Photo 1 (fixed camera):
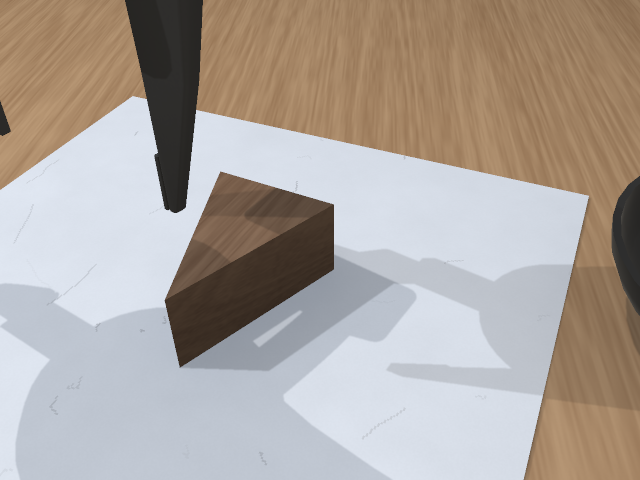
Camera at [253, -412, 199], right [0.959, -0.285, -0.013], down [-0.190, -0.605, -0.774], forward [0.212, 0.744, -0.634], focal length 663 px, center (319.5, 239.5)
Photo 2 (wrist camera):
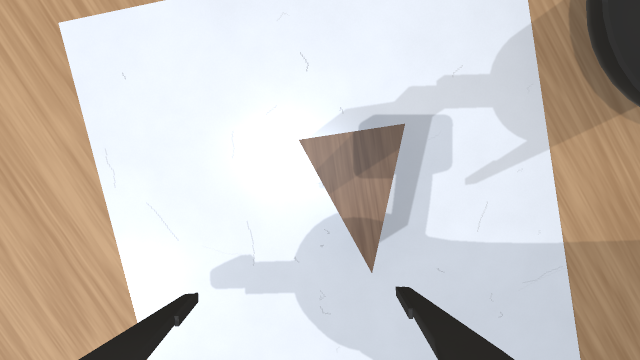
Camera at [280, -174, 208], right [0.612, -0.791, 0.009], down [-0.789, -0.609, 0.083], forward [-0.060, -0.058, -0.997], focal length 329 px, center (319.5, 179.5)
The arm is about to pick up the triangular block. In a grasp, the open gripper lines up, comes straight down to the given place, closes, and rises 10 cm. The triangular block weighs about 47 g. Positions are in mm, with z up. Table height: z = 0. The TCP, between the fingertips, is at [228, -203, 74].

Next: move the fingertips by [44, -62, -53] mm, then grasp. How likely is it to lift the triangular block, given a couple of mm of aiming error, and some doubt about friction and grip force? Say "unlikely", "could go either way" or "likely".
unlikely
